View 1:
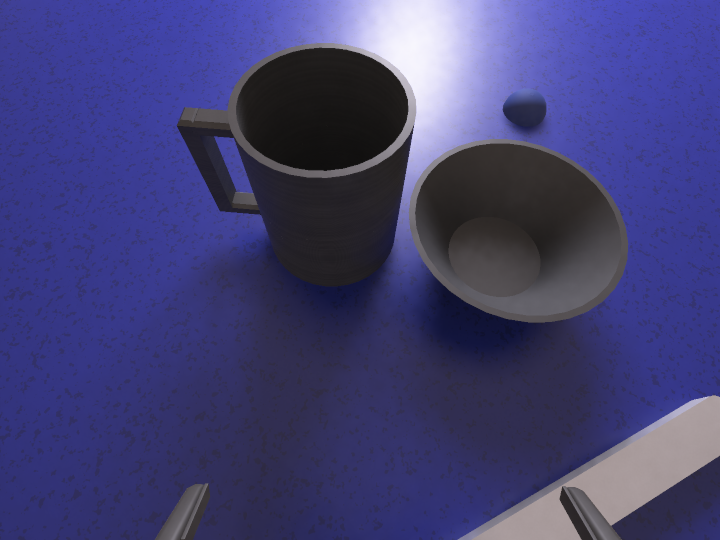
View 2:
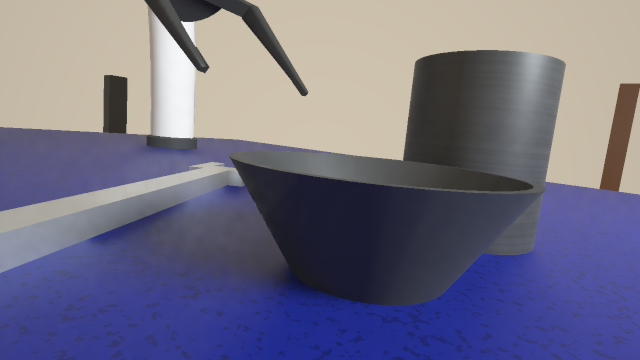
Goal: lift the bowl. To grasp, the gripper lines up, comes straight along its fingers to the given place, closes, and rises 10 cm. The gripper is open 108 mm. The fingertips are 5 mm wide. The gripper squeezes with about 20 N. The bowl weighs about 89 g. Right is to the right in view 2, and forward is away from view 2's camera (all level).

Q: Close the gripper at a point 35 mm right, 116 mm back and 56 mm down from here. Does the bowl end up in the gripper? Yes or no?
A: No
